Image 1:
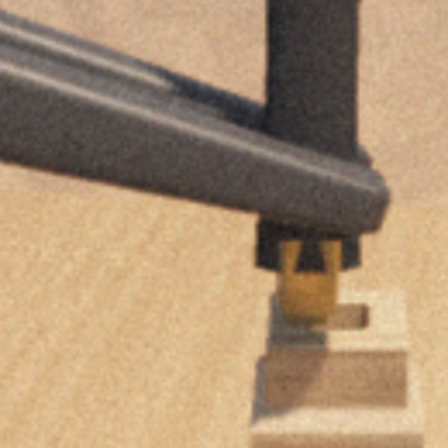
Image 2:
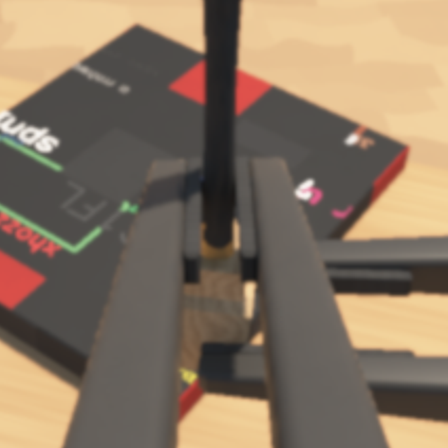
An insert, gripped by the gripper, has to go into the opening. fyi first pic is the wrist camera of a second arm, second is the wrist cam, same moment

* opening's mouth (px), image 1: (337, 316)
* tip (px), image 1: (305, 319)
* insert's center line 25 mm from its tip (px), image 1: (312, 43)
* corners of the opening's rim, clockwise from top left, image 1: (304, 302), (369, 302), (370, 330), (303, 330)
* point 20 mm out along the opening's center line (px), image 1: (337, 104)
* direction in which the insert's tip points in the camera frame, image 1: [-0.03, 0.92, 0.38]
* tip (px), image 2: (217, 253)
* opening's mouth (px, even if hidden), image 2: (211, 241)
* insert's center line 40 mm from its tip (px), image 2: (221, 31)
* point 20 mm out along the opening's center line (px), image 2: (222, 142)
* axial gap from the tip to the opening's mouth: 0.3 mm
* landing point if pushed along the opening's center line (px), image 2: (217, 254)
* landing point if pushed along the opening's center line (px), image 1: (306, 322)
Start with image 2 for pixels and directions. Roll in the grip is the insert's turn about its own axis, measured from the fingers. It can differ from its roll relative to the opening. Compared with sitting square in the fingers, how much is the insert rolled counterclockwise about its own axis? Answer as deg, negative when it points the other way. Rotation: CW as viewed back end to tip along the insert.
0
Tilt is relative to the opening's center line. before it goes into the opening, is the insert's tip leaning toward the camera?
yes
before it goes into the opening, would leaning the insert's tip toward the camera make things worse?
yes
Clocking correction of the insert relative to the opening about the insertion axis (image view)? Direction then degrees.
CW 7 deg
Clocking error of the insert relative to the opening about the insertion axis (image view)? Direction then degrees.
CCW 7 deg
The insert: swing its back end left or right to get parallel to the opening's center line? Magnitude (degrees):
right, 4°
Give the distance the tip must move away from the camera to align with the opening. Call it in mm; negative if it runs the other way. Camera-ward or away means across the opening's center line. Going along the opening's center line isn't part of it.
2.8
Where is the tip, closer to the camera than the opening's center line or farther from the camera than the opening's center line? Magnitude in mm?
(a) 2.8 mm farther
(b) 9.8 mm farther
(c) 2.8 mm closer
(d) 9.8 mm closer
c
